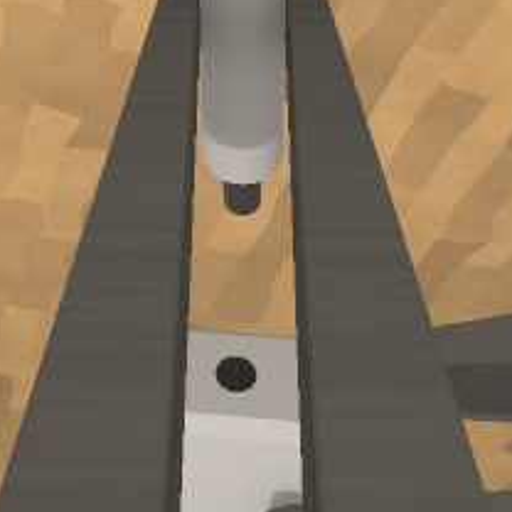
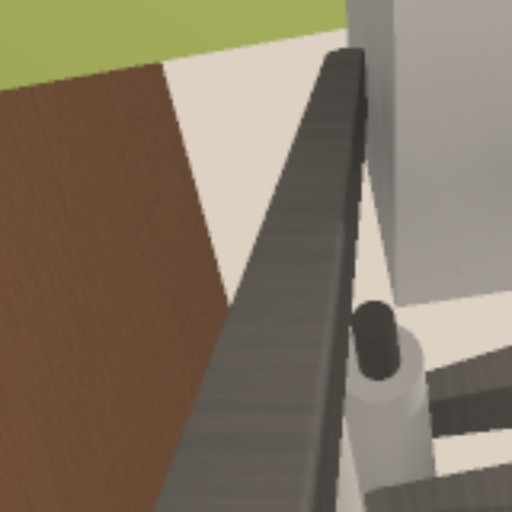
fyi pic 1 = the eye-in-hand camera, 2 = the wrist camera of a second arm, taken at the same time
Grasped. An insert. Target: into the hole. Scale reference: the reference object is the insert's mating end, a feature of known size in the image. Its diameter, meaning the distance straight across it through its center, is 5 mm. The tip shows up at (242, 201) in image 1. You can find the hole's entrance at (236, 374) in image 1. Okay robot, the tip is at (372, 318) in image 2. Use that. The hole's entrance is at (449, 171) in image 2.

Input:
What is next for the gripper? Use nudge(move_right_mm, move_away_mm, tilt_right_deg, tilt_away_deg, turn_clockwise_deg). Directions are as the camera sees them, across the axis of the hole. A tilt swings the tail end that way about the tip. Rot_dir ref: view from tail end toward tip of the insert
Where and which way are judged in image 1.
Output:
nudge(0.4, -8.0, 2, 4, 0)
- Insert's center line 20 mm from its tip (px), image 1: (242, 92)
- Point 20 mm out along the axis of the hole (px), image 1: (241, 272)
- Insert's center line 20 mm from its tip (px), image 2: (386, 406)
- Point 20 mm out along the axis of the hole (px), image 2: (445, 288)
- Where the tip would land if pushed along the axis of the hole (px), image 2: (370, 179)
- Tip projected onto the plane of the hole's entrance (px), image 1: (235, 325)
